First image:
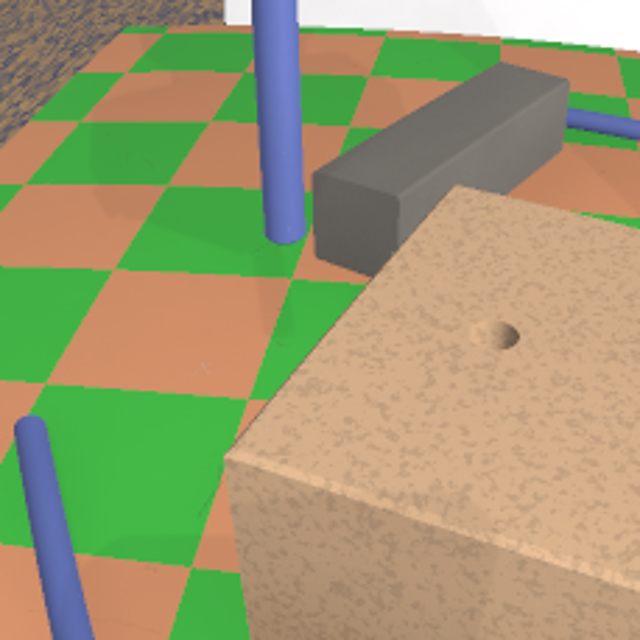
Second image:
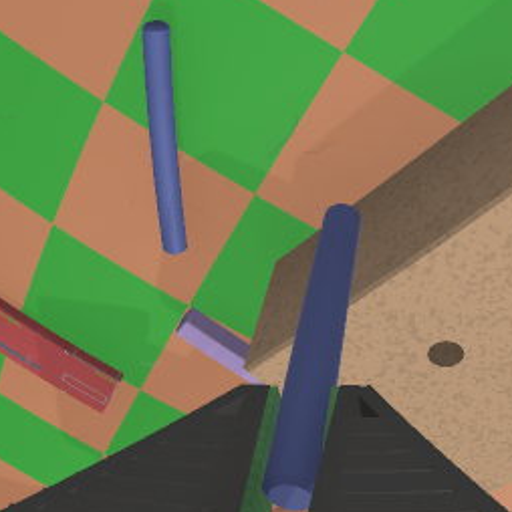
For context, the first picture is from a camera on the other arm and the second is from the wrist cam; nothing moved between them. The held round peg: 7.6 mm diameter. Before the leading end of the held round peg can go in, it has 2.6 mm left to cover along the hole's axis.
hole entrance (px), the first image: (494, 334)
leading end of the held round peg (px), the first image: (285, 237)
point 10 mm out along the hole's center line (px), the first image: (498, 283)
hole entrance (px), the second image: (445, 354)
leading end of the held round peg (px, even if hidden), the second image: (343, 217)
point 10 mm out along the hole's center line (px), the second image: (447, 383)
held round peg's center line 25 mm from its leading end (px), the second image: (328, 290)
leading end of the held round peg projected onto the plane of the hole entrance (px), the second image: (344, 210)
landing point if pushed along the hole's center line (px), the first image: (286, 249)
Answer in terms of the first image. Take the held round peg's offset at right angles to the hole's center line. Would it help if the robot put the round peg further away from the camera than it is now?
No
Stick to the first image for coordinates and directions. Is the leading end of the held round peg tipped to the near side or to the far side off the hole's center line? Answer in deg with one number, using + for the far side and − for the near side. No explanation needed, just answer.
-1
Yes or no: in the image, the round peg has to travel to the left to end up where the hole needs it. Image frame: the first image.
No
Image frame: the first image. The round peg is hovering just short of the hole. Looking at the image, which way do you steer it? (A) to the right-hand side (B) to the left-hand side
A
